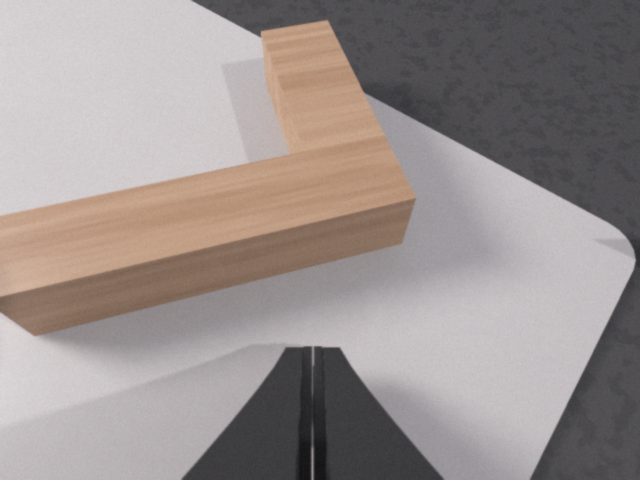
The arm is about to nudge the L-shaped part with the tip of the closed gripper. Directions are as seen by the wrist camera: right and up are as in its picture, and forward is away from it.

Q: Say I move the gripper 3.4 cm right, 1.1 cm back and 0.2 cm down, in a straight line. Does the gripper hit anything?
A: No

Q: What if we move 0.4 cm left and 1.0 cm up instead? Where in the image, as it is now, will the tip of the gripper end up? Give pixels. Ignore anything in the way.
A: [296, 334]
